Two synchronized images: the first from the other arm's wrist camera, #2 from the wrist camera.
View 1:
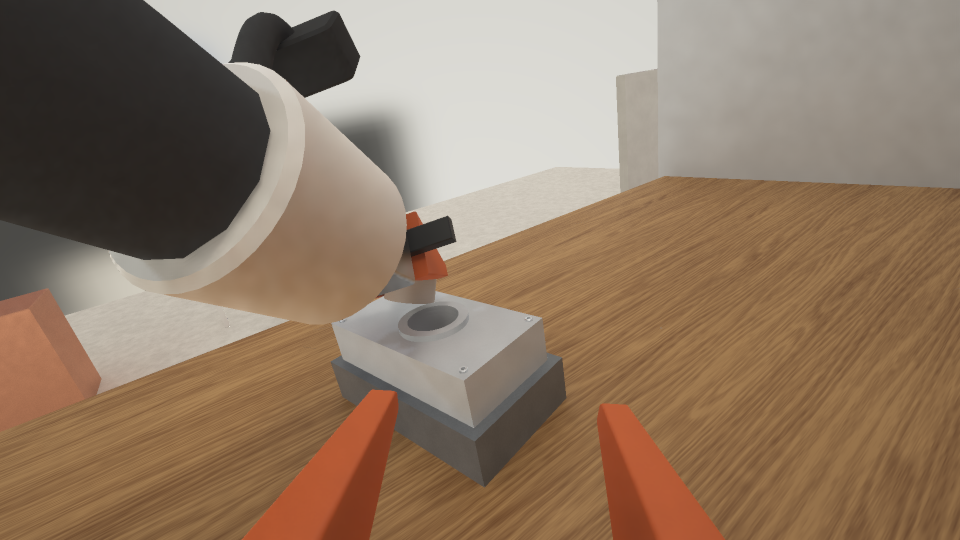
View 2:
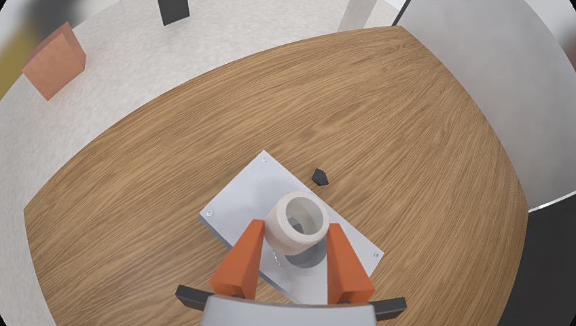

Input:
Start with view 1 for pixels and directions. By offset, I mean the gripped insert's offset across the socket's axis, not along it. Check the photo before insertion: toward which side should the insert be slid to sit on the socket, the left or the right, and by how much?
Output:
The right, 11.1 mm
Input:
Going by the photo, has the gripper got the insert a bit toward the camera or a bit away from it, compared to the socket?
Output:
A bit away from the camera, 12.1 mm.
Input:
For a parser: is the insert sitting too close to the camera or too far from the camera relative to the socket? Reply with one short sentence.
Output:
It is too far from the camera.
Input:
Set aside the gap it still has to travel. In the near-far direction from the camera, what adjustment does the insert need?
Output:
Move it nearer the camera.
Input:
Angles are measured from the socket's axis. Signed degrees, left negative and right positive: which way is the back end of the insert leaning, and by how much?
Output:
+18°
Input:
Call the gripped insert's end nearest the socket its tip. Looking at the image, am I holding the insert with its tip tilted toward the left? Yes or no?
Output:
Yes
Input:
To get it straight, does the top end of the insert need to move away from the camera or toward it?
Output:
Toward
